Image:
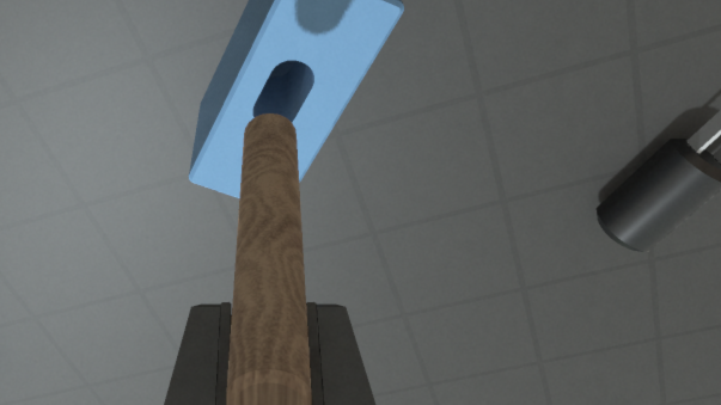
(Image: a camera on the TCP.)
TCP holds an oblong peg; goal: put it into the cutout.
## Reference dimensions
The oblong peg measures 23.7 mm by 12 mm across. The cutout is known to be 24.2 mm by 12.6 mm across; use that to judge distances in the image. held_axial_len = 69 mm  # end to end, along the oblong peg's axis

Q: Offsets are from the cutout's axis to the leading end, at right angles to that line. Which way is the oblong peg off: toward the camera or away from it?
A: Toward the camera, 5.7 mm.
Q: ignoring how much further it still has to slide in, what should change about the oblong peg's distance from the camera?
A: make it farther
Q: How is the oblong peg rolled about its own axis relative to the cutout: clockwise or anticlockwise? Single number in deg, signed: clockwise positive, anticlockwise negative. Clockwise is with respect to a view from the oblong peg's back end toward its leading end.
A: -23.5
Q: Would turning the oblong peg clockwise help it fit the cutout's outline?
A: Yes.
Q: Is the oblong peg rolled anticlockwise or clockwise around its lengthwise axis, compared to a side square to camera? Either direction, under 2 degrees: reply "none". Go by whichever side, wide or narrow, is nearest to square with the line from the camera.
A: none
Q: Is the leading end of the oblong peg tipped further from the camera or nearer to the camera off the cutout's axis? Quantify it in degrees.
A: Further, 2.4 degrees
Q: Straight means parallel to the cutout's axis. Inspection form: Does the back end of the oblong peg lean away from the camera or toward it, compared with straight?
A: The back end leans 2.4° toward the camera.
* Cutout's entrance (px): (283, 96)
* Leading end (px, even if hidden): (269, 153)
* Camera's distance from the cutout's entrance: 18.9 cm
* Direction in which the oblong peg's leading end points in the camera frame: [0.02, -0.48, 0.88]
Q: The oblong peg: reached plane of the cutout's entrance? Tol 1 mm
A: No
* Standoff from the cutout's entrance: 34.0 mm
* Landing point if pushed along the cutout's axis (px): (269, 78)
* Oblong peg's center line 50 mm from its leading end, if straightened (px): (270, 333)
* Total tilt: 2.4 degrees
